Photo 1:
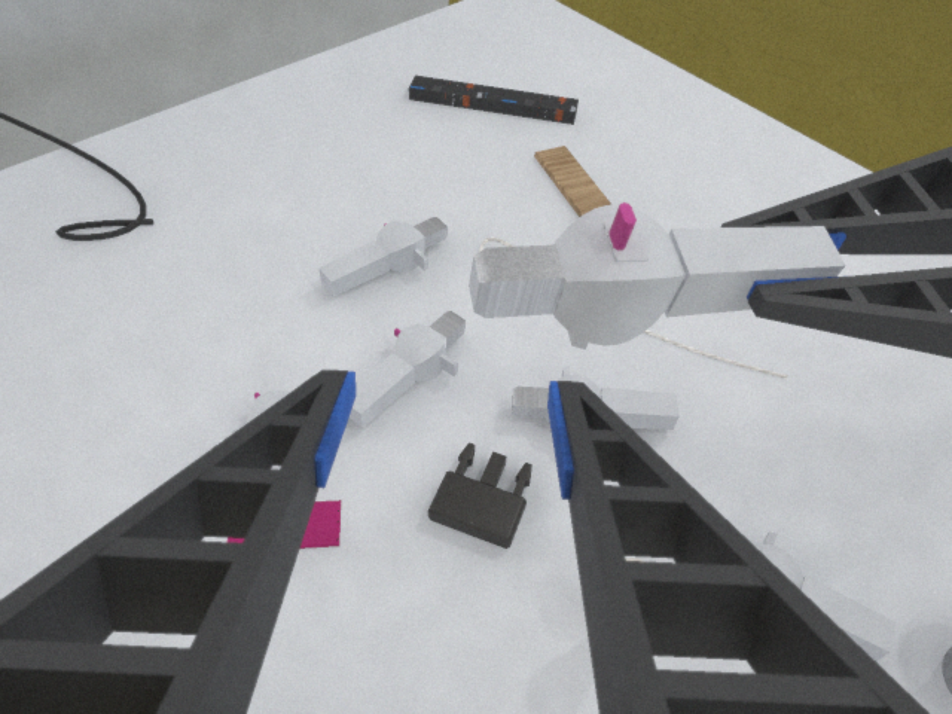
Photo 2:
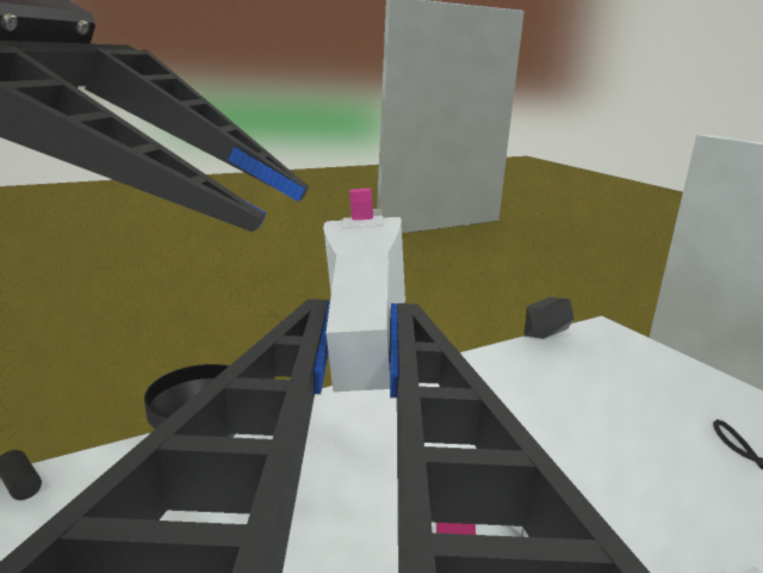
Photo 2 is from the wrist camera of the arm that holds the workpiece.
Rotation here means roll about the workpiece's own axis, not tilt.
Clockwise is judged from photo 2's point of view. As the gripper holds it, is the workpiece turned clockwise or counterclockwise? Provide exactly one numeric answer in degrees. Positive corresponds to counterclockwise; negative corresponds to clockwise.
6.3
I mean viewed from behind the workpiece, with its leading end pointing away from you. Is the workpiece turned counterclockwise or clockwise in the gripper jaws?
Counterclockwise
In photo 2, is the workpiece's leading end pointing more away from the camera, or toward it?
Away
